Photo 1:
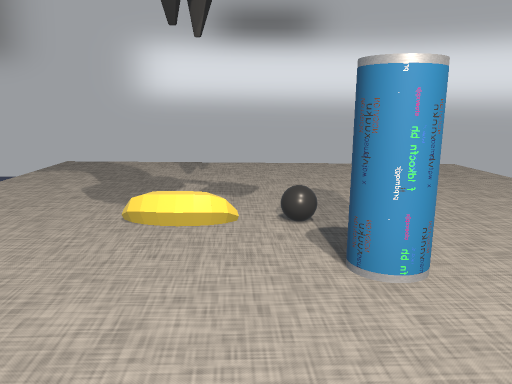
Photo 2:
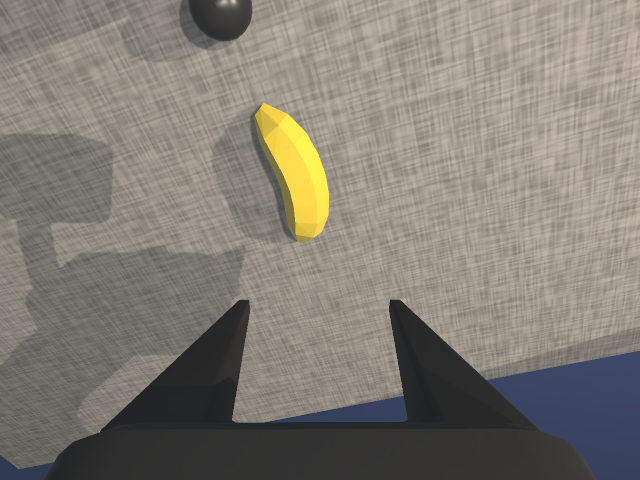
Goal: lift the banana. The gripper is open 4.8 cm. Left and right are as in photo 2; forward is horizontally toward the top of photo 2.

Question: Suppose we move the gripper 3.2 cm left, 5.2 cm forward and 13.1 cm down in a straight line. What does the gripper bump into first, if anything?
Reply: Nothing
